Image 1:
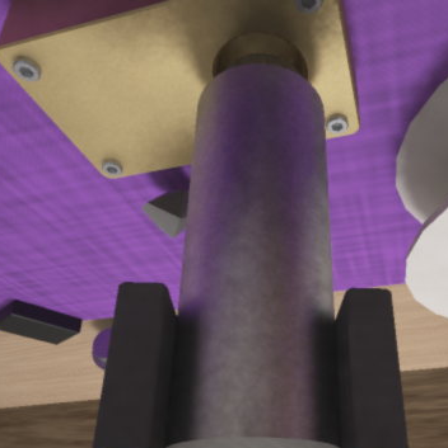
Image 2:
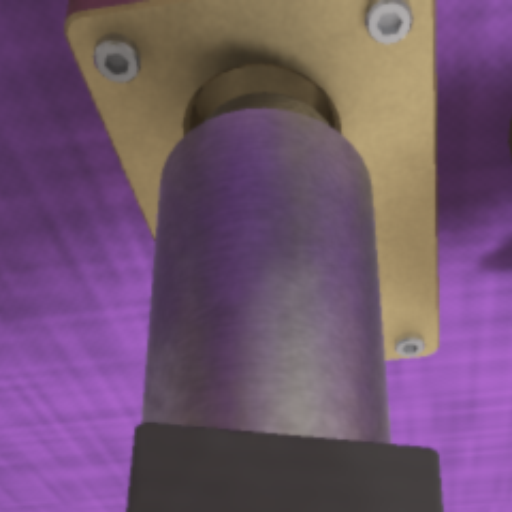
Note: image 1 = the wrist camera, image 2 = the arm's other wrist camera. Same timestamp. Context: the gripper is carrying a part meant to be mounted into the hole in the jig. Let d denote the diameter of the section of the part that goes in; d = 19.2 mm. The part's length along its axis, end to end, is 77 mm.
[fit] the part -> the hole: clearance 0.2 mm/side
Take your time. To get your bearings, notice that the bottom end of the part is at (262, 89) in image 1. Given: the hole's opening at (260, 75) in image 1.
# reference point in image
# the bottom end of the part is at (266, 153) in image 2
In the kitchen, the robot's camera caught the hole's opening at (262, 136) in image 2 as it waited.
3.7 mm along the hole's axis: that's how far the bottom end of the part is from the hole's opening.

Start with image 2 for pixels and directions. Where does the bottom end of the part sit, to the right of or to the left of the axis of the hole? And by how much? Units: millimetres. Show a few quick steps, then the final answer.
Tip at (266, 153), hole at (262, 136)
Gap along the axis ≈ 3.7 mm
Pushed straight in, it lands at (266, 134)
Its miss has a component of 4.1 px right
Scale that way ≈ 7.53 px/mm
Offset = 4.1 / 7.53 = 0.5 mm
=> 0.5 mm right

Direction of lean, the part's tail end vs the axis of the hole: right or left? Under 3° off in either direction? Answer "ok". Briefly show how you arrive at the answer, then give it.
Tip at (266, 153)
30 mm back along its center line: (266, 339)
If it were straight, that would be at (266, 339)
The difference has a component of 0.1 px right
At about 8.69 px/mm, that's 0.1 / 8.69 = 0.0 mm
Its tail end leans asin(0.0 / 30) = 0° that way
=> ok

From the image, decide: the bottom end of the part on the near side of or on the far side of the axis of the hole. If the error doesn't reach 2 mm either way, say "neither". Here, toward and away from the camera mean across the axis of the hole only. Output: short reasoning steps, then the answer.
Image 2: tip at (266, 153), hole at (262, 136)
Image 1: tip at (262, 89), hole at (260, 75)
Let g be the gap along the axis, d the offset away from image 2's camera, and s the offset to the right in image 2
s ≈ 0.5 mm
In image 2 it looks 2.1 mm out along the axis: 0.64 g + 0.77 d = 2.1
In image 1 it looks 0.4 mm across the axis (right is positive): -0.99 d + 0.13 s = 0.4
Solving: g = 3.7 mm, d = -0.3 mm
=> neither
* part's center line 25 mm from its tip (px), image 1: (259, 181)
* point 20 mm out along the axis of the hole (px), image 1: (258, 145)
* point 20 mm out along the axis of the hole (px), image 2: (262, 251)
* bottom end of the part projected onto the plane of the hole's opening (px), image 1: (262, 77)

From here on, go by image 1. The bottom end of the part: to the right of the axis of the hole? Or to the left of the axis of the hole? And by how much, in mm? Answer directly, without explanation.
0.4 mm right
